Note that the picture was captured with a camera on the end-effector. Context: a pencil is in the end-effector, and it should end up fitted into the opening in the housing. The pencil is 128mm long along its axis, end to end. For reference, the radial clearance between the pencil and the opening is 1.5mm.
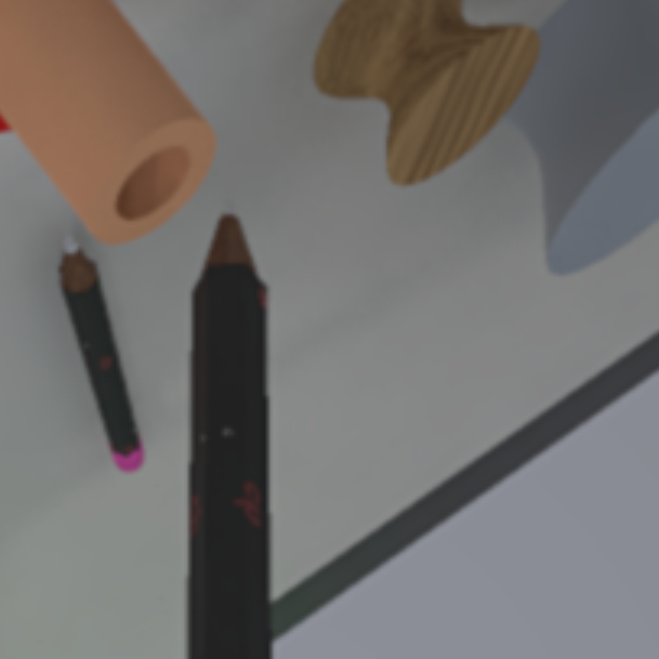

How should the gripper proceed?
Swing the pencil's back end 26.4 degrees right and 29.4 degrees farther from the camera, pivoting on its leading end. Shift the pencil 6.7 mm left and 2.3 mm farther from the camera. Then guide it straight in.
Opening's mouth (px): (153, 184)
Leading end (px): (229, 201)
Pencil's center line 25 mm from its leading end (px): (229, 343)
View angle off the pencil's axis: 42.2 degrees
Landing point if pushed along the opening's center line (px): (183, 143)
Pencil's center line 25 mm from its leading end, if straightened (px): (337, 340)
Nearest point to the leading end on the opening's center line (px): (197, 241)
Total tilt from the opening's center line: 38.8 degrees
